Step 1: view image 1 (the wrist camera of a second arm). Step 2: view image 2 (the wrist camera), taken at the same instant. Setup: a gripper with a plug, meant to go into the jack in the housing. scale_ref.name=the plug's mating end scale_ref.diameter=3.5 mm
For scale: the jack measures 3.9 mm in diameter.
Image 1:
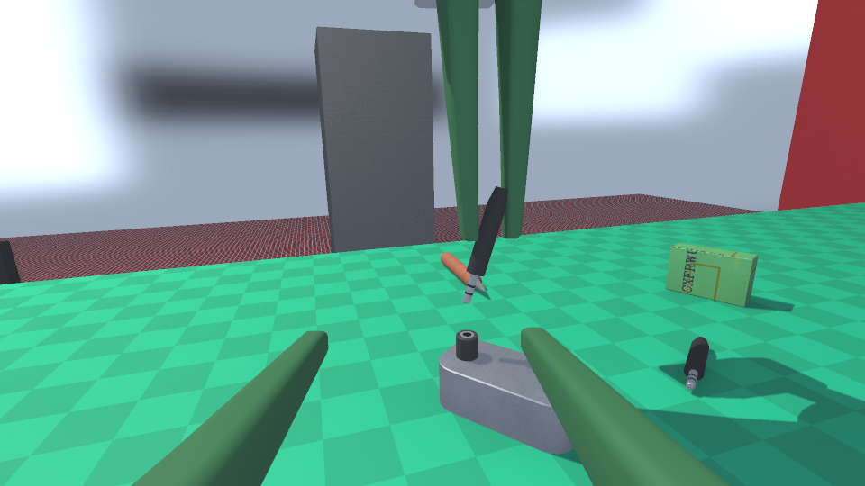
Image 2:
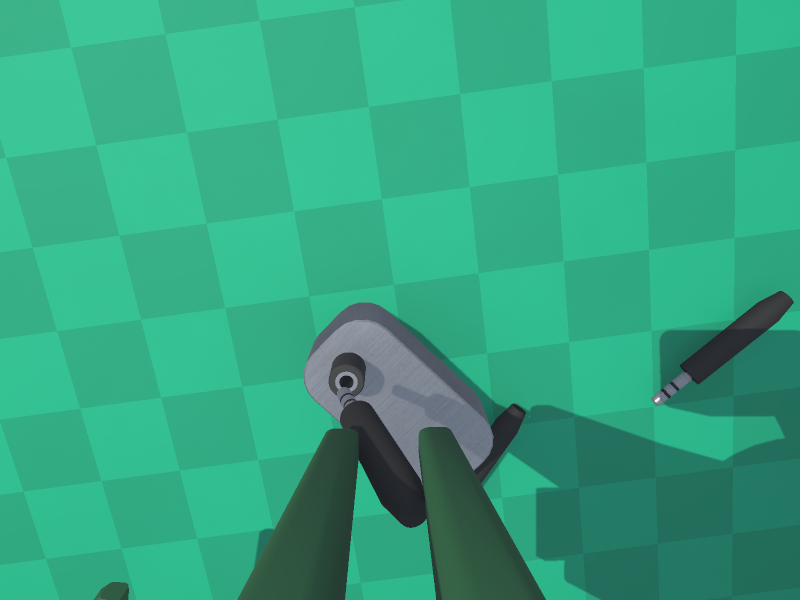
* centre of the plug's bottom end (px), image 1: (466, 302)
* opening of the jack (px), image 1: (467, 334)
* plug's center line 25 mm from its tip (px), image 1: (482, 248)
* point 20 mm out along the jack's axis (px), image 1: (467, 291)
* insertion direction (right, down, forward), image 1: [0.02, 0.97, 0.24]
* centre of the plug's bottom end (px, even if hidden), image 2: (343, 392)
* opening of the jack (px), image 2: (346, 382)
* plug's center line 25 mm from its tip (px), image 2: (370, 439)
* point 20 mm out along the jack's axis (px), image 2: (341, 414)
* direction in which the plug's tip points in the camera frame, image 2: [-0.31, -0.24, 0.92]
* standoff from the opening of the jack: 13.7 mm
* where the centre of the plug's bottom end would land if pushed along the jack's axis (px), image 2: (346, 372)
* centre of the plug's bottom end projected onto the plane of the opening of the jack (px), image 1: (466, 331)
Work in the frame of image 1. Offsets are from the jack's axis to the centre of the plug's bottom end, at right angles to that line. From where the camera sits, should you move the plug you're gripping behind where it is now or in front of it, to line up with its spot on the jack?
In front
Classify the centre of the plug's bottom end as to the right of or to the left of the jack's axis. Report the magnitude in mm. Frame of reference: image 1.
0.5 mm left
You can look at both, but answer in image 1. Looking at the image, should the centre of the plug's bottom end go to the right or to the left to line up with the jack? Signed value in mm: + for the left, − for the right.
-0.5
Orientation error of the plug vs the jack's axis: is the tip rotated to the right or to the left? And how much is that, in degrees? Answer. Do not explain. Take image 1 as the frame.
17° left
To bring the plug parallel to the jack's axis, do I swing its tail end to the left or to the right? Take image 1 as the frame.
left
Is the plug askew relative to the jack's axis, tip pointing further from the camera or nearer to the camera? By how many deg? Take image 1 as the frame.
4° nearer
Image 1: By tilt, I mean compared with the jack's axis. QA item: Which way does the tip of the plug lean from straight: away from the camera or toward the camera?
The tip leans 4° toward the camera.
